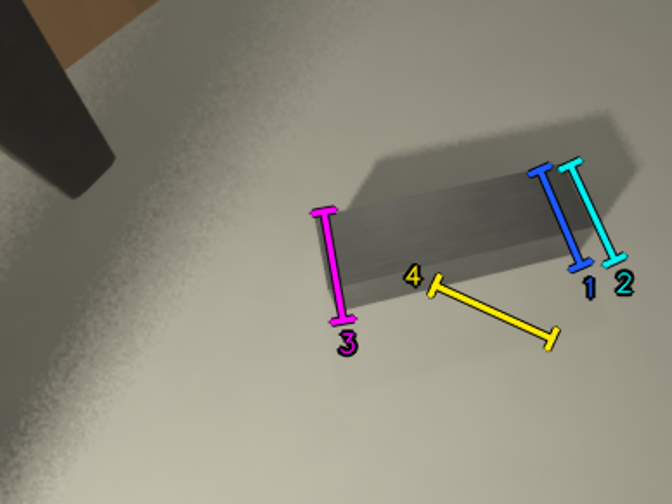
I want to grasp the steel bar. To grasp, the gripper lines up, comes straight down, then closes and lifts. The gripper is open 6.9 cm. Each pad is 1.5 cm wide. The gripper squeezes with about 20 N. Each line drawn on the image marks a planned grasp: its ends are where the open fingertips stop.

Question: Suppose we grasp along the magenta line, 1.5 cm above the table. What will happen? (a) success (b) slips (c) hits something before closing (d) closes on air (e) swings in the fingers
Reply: e
